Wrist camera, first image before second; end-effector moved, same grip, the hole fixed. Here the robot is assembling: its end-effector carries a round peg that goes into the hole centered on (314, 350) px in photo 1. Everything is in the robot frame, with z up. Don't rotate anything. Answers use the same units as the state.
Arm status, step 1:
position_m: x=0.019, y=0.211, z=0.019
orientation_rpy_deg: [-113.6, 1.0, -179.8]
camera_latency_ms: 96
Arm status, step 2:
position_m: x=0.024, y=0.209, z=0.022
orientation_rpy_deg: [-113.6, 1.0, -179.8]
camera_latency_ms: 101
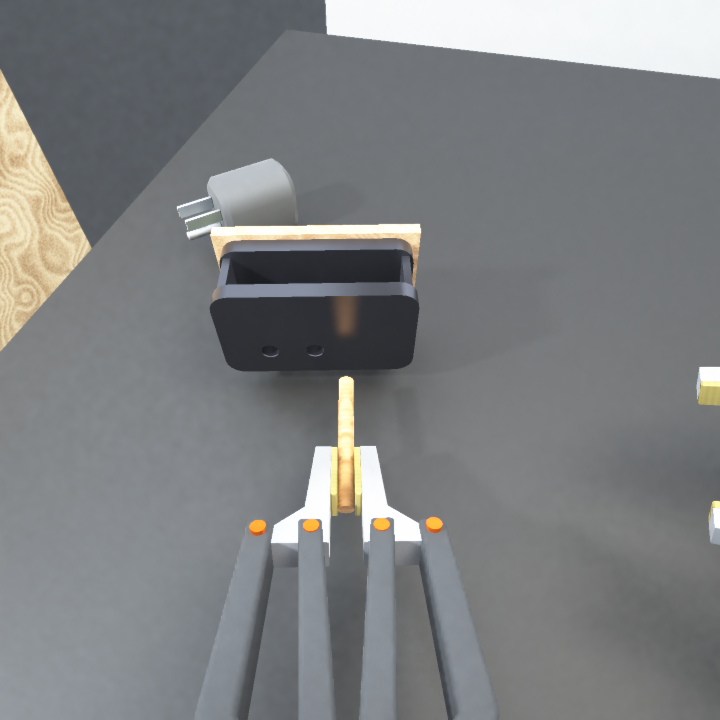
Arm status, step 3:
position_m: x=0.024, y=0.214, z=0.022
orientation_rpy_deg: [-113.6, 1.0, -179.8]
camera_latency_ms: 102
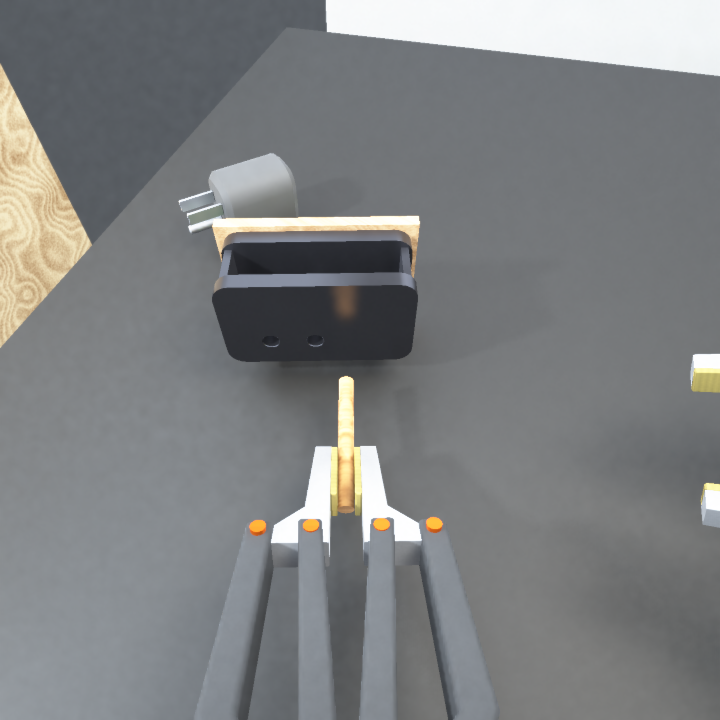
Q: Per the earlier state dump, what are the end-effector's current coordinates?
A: x=0.024, y=0.214, z=0.022

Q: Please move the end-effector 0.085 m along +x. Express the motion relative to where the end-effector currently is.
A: x=0.085, y=0.000, z=0.000
